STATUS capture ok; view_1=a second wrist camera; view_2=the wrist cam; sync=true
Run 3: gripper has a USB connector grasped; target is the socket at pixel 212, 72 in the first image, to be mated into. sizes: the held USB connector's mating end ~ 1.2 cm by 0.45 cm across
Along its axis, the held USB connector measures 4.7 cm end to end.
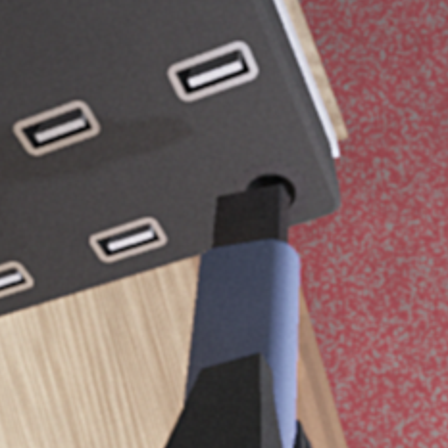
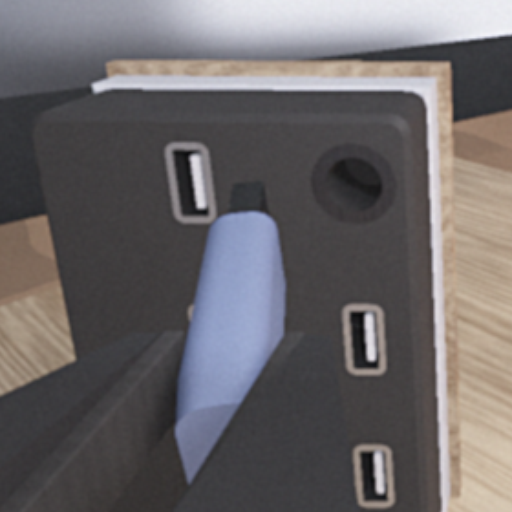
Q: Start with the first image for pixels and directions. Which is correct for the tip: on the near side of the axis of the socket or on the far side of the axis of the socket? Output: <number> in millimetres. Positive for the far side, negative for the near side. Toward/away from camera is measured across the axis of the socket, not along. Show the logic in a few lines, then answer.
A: The first image: tip at (253, 196), socket at (212, 72)
The second image: tip at (253, 214), socket at (191, 183)
Let g be the gap along the axis, d the offset away from the first image's camera, and s the offset to the right in the first image
s ≈ 7.4 mm
In the first image it looks 20.7 mm out along the axis: 0.45 g + 0.89 d - 0.05 s = 20.7
In the second image it looks -3.8 mm out along the axis: 0.53 g - 0.44 d - 0.73 s = -3.8
Solving: g = 16.0 mm, d = 15.6 mm
=> 15.6
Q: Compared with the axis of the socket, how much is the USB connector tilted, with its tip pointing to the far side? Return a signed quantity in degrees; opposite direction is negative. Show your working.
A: Tip at (253, 196)
20 mm back along its center line: (245, 300)
If it were straight, that would be at (254, 274)
The difference has a component of 30.9 px to the far side
At about 4.78 px/mm, that's 30.9 / 4.78 = 6.5 mm
Its rear end leans asin(6.5 / 20) = 19° that way, so its tip points to the near side
=> -19
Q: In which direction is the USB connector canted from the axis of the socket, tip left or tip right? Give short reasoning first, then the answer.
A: Tip at (253, 196)
20 mm back along its center line: (245, 300)
If it were straight, that would be at (254, 274)
The difference has a component of 7.7 px left
At about 6.51 px/mm, that's 7.7 / 6.51 = 1.2 mm
Its rear end leans asin(1.2 / 20) = 3° that way, so its tip points right
=> right
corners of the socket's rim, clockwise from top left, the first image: (174, 71), (240, 47), (251, 72), (186, 95)
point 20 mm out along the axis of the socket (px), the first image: (208, 130)
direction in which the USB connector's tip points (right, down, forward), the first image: [0.05, -0.81, 0.58]
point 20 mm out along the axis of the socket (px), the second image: (130, 228)
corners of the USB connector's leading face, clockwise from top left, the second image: (232, 182), (263, 179), (273, 244), (243, 248)
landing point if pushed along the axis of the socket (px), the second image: (287, 180)
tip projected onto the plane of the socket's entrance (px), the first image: (252, 146)
